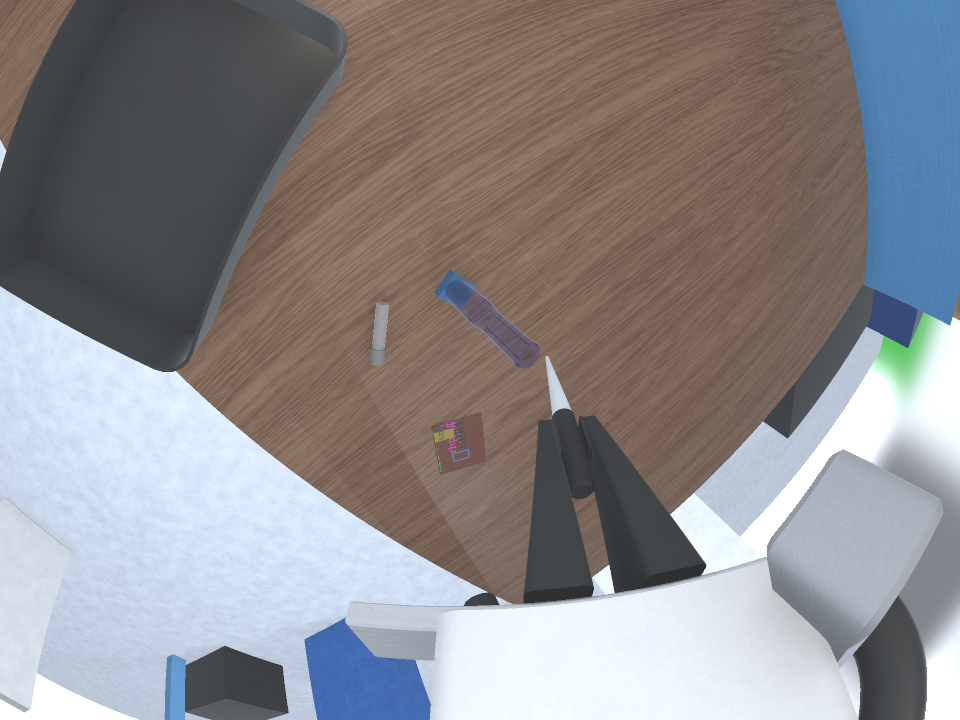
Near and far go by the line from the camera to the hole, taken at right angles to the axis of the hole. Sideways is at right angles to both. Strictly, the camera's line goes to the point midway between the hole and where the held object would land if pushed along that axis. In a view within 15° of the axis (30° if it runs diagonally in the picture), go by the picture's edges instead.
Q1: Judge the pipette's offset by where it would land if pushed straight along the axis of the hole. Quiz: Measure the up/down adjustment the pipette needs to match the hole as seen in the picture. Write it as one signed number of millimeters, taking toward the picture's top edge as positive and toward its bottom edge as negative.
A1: -5.3 mm
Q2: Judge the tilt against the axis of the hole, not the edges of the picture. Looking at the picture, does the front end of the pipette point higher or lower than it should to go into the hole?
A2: higher
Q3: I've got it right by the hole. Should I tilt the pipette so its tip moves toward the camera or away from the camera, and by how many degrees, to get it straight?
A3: Tip toward the camera, 14°
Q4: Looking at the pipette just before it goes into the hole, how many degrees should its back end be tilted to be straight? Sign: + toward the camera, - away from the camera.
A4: -14°
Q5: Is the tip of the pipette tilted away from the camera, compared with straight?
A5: Yes
